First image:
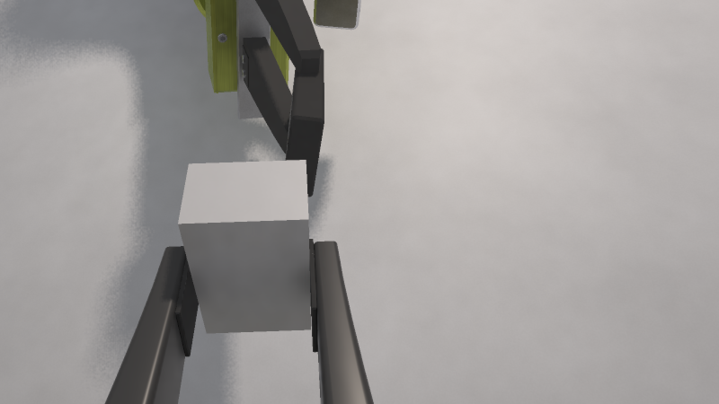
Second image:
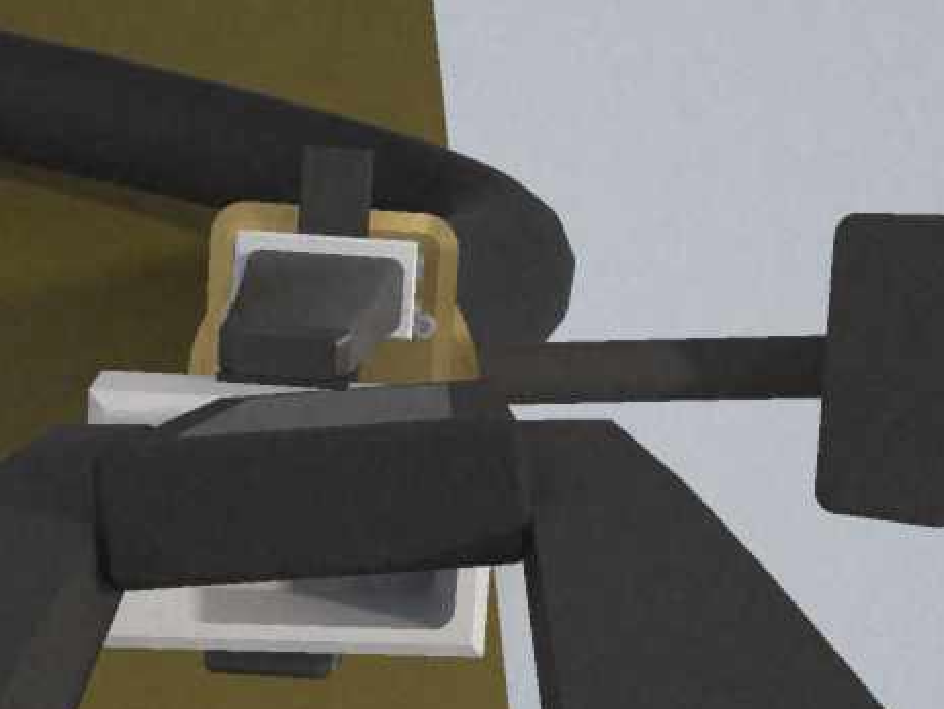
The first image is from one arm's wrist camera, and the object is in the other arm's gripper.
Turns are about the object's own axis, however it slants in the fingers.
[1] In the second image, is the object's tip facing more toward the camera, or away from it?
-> Away
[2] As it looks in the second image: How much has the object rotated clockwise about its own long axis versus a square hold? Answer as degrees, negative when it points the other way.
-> -3.5
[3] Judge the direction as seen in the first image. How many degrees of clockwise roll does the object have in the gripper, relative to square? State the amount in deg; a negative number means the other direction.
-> 3.5
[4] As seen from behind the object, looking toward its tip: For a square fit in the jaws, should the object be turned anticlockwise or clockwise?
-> Clockwise
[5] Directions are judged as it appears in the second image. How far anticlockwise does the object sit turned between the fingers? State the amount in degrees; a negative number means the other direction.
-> 3.5
